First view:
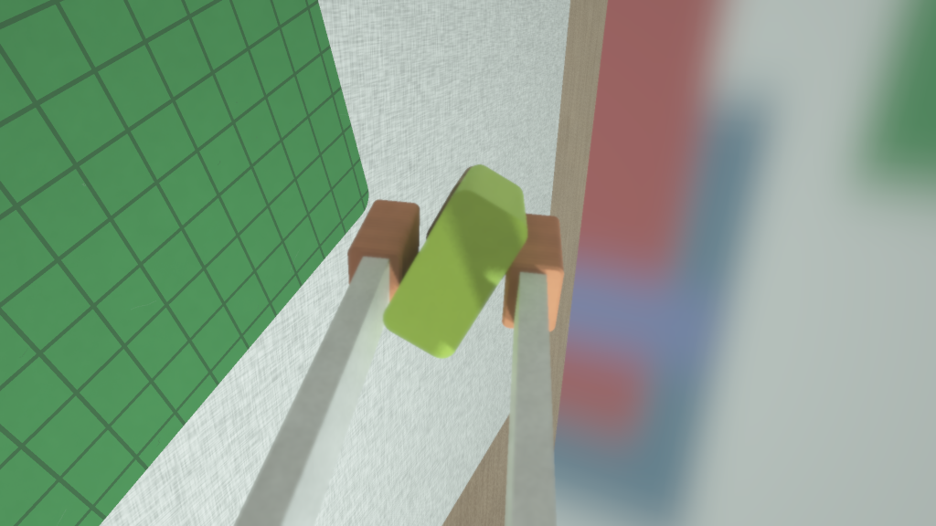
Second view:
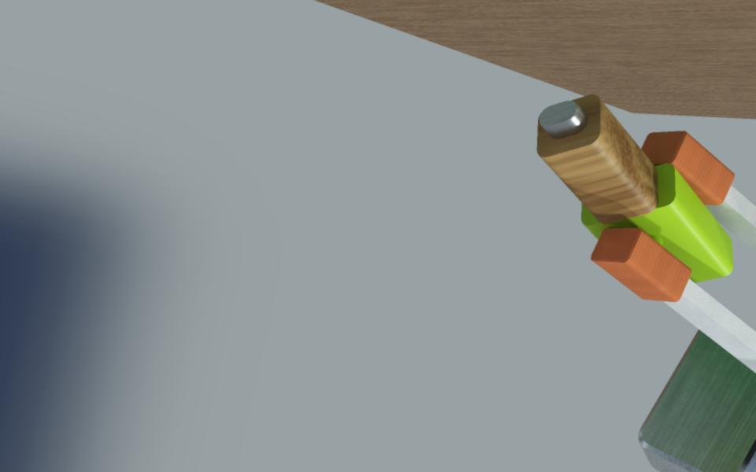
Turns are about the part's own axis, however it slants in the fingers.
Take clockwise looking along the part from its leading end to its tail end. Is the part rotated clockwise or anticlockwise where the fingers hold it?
Anticlockwise
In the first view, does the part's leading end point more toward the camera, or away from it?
Away
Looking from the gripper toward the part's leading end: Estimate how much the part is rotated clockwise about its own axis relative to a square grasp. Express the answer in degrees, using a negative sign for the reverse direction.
+26
